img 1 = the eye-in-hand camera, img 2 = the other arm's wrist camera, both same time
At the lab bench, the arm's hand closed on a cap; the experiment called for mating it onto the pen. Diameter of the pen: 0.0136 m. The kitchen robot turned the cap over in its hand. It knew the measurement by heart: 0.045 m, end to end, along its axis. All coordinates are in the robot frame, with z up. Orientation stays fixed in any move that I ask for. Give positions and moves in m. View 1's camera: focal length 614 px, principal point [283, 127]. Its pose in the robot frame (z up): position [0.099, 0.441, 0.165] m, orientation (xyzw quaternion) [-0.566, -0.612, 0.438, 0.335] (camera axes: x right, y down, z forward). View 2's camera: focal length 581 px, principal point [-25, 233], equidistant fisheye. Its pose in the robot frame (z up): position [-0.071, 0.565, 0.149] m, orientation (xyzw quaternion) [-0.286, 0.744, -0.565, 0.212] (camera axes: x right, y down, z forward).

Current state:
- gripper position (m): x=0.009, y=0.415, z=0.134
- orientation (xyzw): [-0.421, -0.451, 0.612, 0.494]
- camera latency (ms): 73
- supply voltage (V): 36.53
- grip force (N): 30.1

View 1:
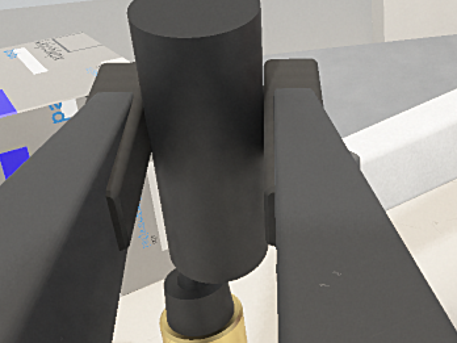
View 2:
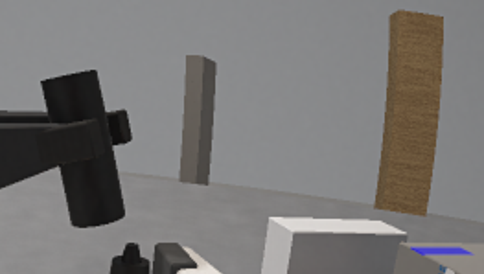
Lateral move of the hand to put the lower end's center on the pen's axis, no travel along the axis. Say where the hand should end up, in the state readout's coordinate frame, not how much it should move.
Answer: x=0.001, y=0.406, z=0.134
